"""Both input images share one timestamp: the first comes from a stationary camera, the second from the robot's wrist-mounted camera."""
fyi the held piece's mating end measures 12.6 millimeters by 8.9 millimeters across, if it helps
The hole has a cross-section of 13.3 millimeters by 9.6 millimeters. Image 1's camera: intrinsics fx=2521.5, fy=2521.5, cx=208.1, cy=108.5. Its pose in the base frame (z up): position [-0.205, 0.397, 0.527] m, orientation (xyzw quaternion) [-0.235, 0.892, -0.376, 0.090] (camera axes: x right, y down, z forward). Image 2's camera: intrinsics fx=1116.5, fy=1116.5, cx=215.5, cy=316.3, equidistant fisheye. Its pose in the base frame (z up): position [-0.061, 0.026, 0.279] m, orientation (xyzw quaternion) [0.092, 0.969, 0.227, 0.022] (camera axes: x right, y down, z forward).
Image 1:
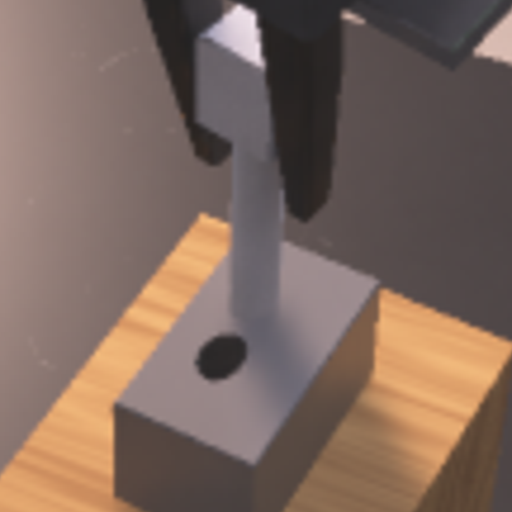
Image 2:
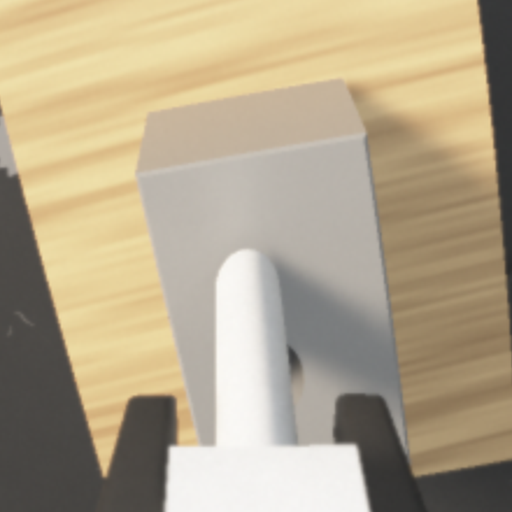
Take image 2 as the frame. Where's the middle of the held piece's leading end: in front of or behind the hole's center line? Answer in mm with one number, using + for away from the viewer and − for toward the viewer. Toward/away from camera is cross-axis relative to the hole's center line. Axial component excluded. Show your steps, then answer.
Image 2: leading end at (247, 290), hole at (271, 377)
Image 1: leading end at (253, 300), hole at (221, 356)
Let g be the gap along the axis, d the offset away from image 2's camera, and s the offset to the right in image 2
s ≈ -2.5 mm
In image 2 it looks -12.4 mm out along the axis: 0.49 g + 0.87 d + 0.01 s = -12.4
In image 1 it looks 11.6 mm out along the axis: 0.64 g - 0.64 d - 0.42 s = 11.6
Solving: g = 1.4 mm, d = -15.0 mm
=> -15.0
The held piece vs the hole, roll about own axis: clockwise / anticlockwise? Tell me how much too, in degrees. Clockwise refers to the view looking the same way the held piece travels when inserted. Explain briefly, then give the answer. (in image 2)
Across its leading end, its midline runs from (216, 290) to (279, 290)
Matched to the hole, that would run from (217, 296) to (279, 285)
So it's rolled about 11° clockwise
=> clockwise, 11°
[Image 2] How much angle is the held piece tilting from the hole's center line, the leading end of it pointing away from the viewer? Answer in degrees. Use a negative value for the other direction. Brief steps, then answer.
If it were straight, the held piece would be seen about 25° from end-on
It's seen about 25° from end-on
Its tail end leans 25 - 25 = 0°
=> 0
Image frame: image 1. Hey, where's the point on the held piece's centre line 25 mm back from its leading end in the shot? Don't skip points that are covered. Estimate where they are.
(257, 217)
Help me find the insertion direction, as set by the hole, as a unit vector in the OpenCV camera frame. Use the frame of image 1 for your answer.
[-0.02, 0.71, 0.70]
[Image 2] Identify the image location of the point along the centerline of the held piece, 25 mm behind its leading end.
(253, 379)
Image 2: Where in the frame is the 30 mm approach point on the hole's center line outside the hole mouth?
(281, 495)
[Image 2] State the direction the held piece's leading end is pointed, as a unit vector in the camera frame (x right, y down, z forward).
[0.00, -0.45, 0.89]
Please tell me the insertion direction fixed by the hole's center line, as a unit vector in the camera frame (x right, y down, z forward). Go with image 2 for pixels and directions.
[0.00, -0.44, 0.90]
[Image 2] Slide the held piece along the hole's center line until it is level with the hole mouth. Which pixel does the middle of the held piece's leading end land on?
(247, 286)
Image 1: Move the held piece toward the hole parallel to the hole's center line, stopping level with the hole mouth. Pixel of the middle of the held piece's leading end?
(253, 305)
